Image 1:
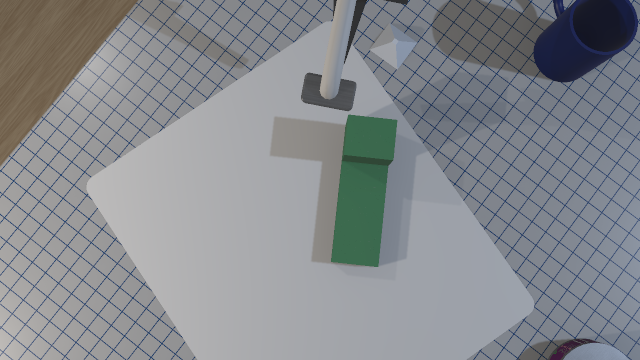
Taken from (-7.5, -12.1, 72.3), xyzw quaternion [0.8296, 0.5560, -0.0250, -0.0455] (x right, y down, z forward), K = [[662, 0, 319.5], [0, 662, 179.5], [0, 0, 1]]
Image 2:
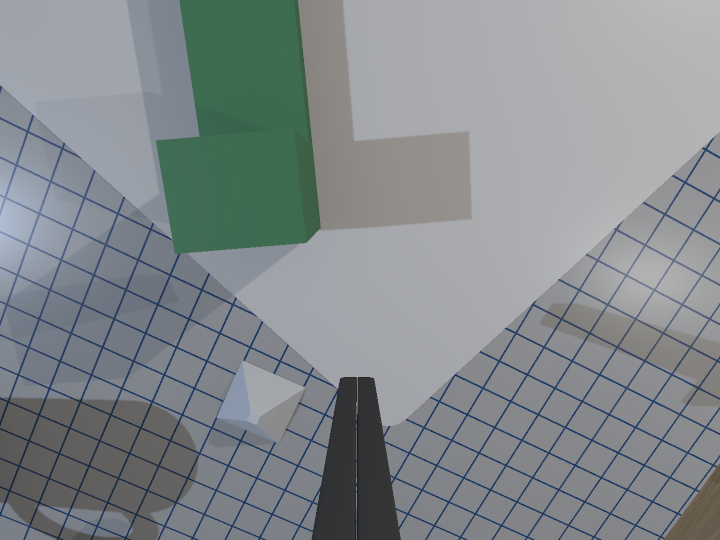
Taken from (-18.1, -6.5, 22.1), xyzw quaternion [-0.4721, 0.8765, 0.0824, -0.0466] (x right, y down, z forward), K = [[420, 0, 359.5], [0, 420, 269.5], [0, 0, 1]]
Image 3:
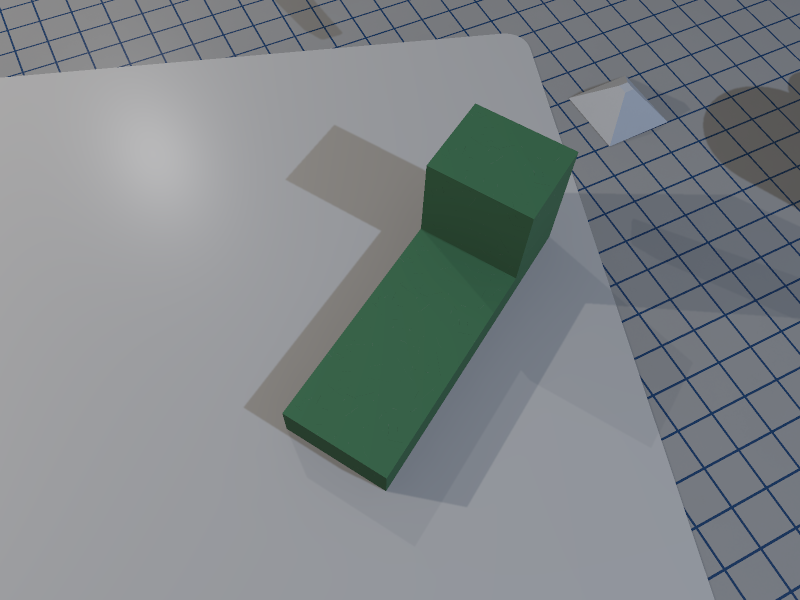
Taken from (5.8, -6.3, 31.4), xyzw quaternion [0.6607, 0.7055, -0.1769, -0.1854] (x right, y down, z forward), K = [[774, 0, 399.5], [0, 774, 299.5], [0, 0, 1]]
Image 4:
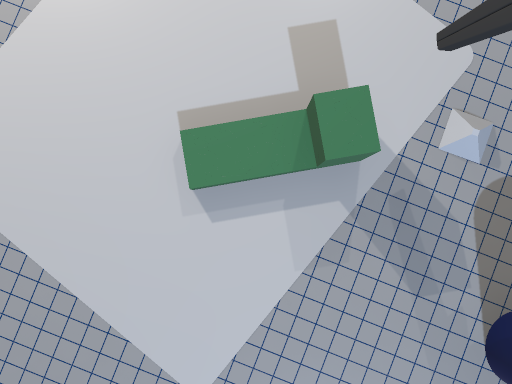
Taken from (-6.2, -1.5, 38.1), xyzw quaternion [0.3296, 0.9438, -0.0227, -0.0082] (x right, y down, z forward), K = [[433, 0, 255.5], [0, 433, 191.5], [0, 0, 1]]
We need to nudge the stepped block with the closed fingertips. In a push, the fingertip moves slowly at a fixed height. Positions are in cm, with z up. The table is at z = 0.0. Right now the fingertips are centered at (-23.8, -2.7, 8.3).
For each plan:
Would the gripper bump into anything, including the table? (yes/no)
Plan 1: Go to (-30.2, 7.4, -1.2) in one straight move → yes
